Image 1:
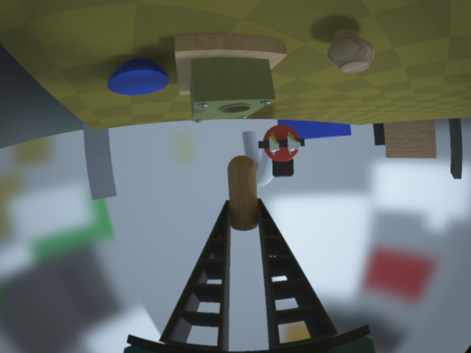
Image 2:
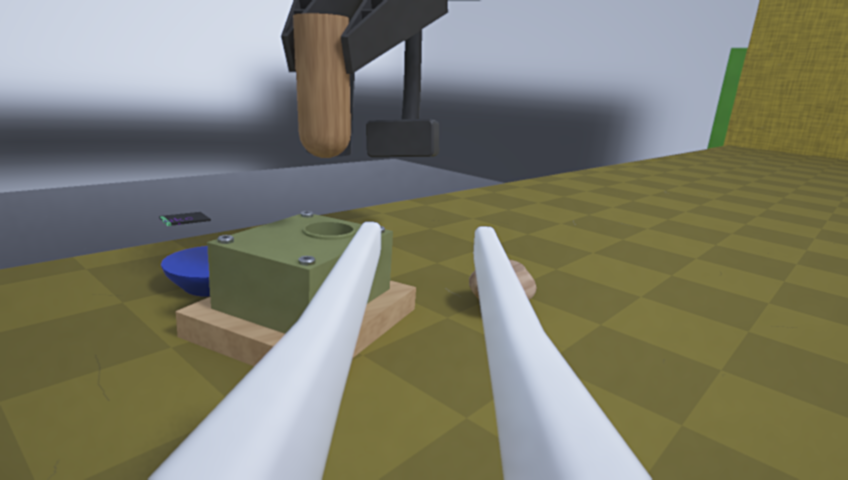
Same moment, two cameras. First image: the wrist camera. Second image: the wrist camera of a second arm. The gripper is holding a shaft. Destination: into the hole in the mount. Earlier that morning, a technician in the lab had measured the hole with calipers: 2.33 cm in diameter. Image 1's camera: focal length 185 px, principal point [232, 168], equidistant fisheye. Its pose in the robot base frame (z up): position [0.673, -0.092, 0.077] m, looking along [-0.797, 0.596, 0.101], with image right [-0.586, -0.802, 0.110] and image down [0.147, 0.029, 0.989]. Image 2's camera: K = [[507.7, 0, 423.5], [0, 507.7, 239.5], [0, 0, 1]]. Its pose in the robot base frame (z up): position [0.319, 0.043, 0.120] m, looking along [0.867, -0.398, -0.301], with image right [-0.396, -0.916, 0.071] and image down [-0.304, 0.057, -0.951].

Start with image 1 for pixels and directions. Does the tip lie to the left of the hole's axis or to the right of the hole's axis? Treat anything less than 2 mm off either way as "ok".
ok
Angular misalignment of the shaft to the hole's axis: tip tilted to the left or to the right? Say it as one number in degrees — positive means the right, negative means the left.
+3
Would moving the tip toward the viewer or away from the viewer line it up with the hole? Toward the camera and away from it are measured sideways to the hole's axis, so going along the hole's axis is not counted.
toward
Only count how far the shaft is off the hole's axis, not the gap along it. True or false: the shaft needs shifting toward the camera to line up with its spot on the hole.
True
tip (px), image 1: [240, 155]
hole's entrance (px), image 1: [235, 109]
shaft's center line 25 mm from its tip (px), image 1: [242, 186]
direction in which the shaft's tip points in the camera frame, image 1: [-0.06, -0.99, -0.10]
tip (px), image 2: [325, 157]
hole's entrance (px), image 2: [329, 228]
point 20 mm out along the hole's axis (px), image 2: [330, 188]
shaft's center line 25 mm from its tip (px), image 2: [323, 101]
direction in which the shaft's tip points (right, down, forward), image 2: [-0.02, 0.96, 0.29]
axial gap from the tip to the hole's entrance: 35.9 mm
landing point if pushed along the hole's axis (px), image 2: [324, 232]
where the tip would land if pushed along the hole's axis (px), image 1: [235, 111]
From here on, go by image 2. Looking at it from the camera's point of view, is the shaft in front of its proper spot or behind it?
front
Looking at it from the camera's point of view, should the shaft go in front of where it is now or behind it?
behind
